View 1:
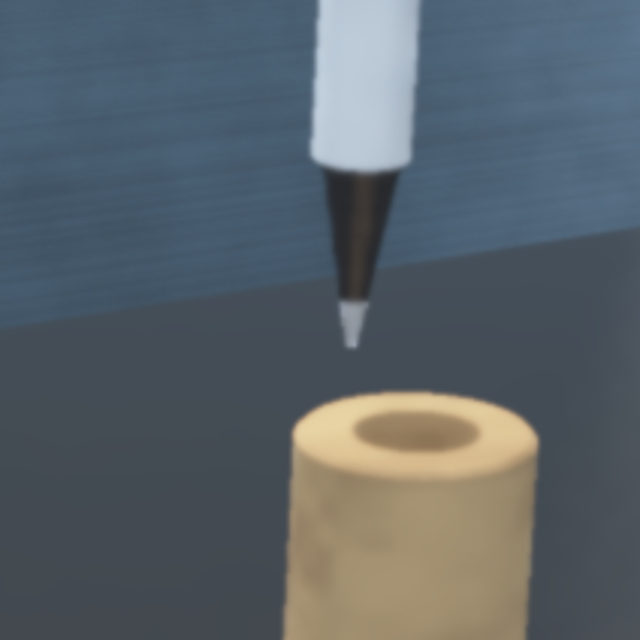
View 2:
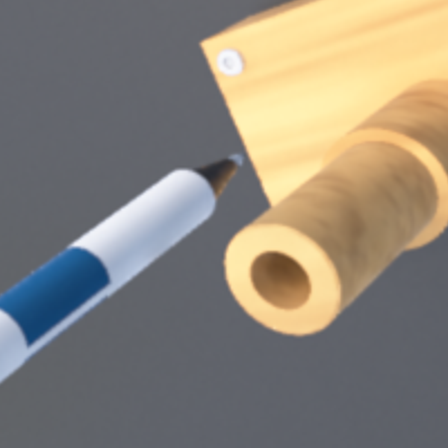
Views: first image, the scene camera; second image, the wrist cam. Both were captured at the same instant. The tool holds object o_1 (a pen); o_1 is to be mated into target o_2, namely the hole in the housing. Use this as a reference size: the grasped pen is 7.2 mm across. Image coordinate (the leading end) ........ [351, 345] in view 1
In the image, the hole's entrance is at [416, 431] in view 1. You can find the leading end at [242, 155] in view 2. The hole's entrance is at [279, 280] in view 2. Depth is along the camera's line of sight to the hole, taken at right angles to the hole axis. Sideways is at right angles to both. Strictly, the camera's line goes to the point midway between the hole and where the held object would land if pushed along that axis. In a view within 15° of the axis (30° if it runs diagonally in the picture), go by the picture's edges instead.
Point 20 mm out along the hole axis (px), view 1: [432, 153]
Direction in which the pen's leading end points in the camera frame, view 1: [-0.08, 0.97, 0.21]
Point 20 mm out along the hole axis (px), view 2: [209, 342]
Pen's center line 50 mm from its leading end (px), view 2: [30, 314]
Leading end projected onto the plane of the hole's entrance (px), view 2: [243, 155]
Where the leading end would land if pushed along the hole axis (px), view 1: [351, 347]
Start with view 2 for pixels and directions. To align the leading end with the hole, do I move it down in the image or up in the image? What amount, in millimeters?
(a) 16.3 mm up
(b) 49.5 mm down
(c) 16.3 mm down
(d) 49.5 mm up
c
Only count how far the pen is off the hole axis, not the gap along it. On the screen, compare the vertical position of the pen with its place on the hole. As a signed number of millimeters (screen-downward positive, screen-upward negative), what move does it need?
+16.3 mm
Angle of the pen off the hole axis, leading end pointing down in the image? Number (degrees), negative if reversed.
-1
